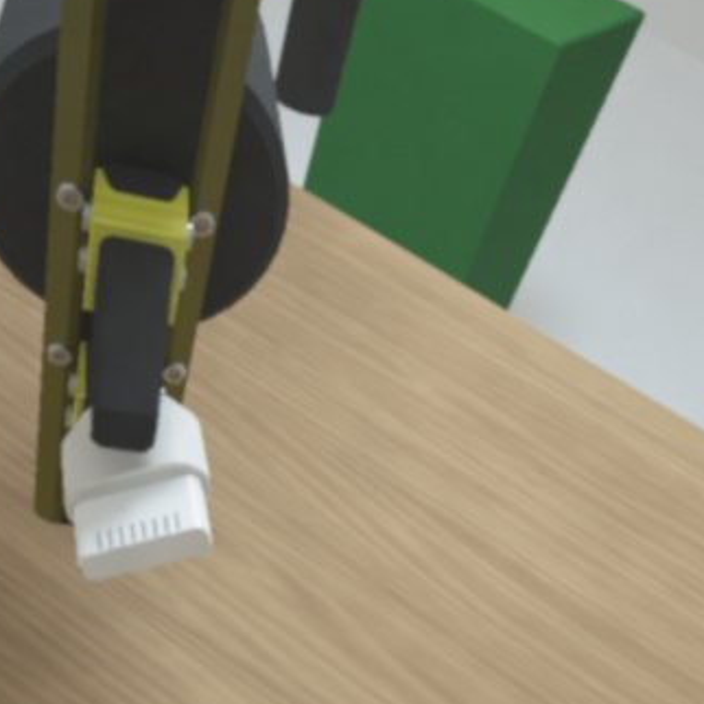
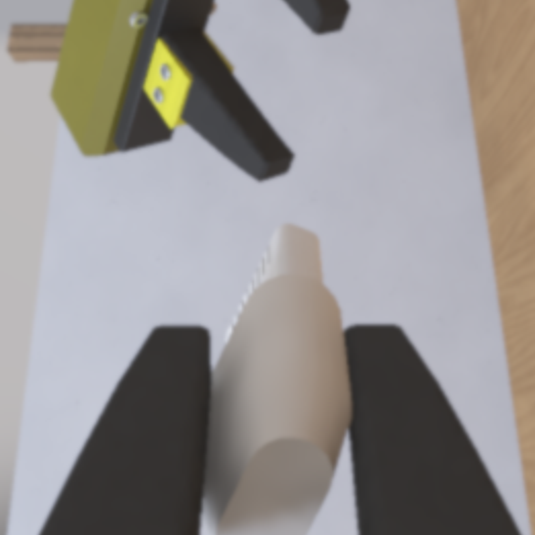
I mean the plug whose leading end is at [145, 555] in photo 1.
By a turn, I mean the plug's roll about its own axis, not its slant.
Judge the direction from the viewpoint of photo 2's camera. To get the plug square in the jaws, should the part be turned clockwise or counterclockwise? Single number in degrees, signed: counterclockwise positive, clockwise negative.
24
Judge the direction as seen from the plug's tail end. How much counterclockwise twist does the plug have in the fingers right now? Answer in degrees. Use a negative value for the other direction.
-24
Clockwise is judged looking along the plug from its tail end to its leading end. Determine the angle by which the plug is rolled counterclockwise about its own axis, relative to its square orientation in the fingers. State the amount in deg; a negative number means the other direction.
-24
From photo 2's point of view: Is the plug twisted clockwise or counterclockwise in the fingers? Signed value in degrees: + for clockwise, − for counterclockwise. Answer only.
24
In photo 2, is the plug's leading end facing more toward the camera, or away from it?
Away
